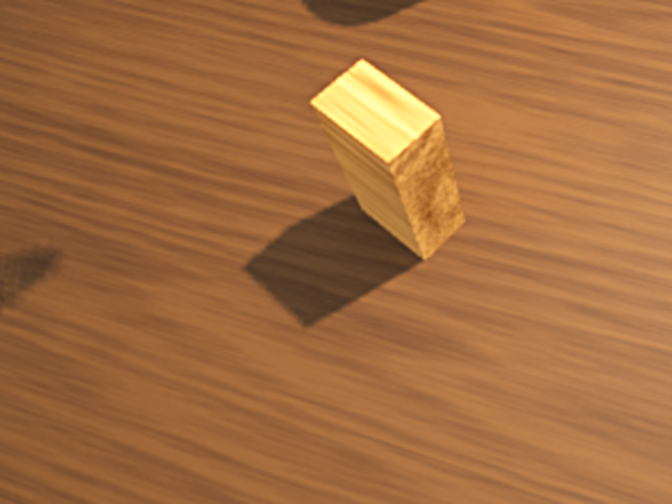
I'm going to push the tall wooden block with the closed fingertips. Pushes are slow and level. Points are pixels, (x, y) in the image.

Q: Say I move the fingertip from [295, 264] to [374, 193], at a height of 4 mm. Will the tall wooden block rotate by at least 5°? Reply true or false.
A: true
